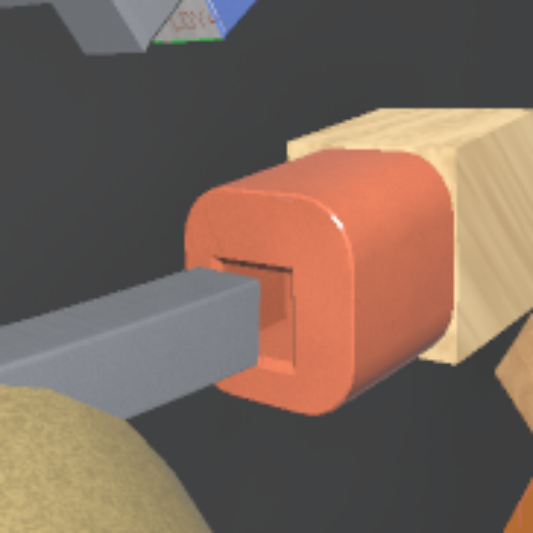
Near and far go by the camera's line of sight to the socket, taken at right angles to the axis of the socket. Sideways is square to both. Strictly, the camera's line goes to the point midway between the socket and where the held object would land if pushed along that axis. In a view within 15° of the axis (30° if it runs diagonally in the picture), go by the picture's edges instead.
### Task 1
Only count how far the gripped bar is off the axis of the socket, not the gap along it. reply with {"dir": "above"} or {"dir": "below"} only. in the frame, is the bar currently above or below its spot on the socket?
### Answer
{"dir": "above"}
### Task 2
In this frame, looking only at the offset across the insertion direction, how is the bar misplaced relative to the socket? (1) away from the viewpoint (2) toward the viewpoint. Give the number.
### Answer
2
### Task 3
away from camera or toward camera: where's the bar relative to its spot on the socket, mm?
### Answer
toward camera, 3 mm
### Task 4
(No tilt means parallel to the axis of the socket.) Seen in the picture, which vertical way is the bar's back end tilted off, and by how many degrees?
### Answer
Up, 2°
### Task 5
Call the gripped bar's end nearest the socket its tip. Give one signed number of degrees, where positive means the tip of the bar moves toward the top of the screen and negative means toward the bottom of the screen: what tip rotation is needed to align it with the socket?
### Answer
2
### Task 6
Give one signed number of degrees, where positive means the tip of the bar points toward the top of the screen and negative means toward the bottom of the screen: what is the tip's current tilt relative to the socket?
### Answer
-2
